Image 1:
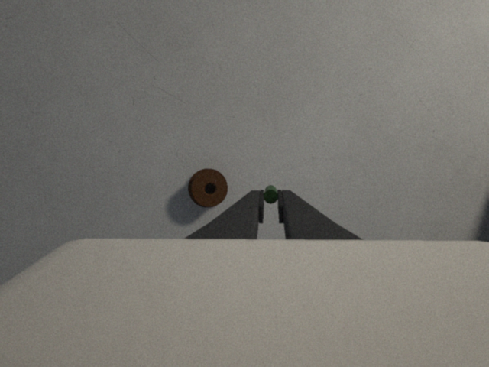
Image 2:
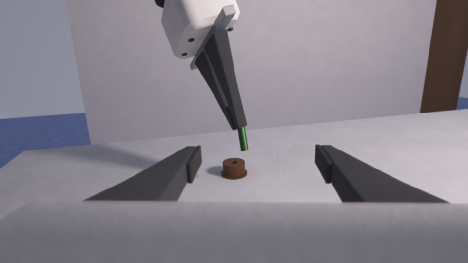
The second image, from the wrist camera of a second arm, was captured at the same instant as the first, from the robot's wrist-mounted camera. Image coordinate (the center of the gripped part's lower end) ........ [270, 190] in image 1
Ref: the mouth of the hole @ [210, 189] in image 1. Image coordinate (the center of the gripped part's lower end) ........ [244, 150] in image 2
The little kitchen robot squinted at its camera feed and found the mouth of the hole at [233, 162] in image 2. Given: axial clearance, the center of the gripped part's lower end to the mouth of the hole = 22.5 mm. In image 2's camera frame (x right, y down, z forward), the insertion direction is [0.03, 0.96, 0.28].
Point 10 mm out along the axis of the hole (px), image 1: [212, 190]
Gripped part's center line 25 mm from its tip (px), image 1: [270, 195]
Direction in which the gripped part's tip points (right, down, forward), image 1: [0.08, -0.04, 1.00]
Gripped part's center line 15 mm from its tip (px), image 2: [242, 133]
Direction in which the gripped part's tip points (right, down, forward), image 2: [0.15, 0.99, -0.04]
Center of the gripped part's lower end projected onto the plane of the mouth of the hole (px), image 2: [245, 174]
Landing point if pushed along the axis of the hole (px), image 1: [258, 188]
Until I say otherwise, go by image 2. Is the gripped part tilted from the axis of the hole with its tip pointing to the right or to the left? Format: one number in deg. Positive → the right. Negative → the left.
7
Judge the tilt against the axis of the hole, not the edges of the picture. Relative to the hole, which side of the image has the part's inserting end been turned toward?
Right
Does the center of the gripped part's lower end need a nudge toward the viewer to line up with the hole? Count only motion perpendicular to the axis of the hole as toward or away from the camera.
No
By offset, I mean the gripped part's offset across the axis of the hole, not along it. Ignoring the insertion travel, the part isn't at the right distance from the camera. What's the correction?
Move it farther from the camera.
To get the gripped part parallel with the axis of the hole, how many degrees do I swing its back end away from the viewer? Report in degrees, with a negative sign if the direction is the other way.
-19
